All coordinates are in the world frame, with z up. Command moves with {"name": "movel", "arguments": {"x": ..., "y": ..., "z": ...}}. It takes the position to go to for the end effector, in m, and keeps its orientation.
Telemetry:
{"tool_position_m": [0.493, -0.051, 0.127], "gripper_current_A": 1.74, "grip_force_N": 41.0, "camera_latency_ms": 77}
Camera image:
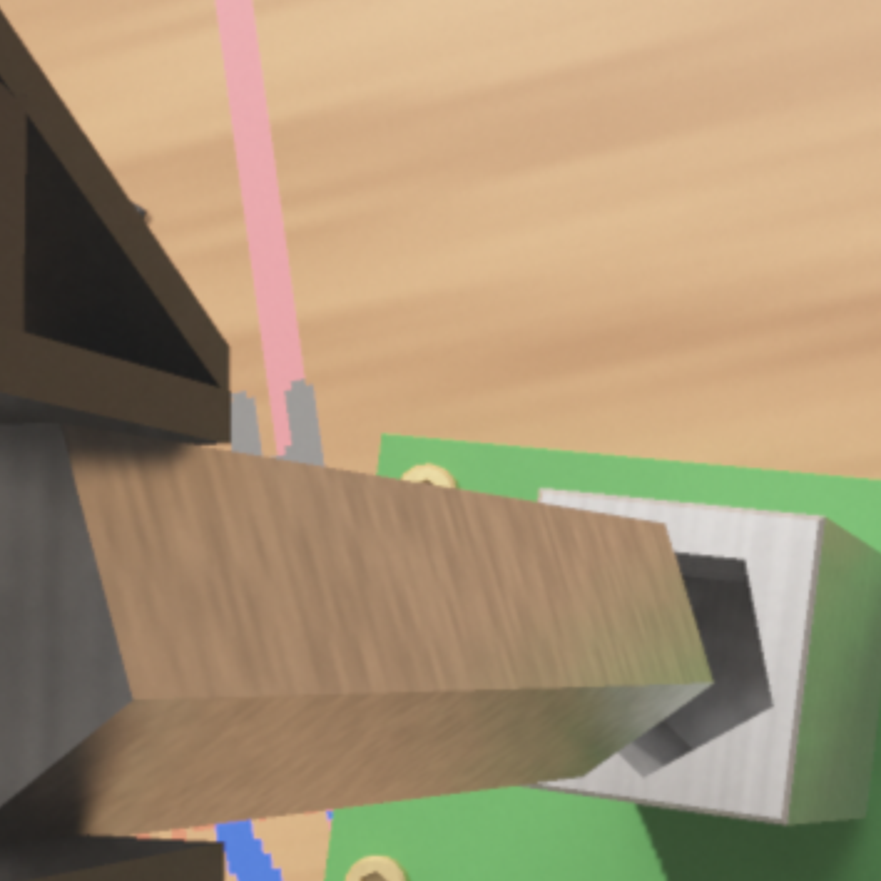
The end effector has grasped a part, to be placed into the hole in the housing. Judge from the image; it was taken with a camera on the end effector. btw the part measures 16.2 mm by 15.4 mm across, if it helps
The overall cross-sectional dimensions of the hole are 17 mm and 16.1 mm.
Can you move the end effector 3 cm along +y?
{"name": "movel", "arguments": {"x": 0.493, "y": -0.021, "z": 0.127}}

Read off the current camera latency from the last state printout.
77 ms
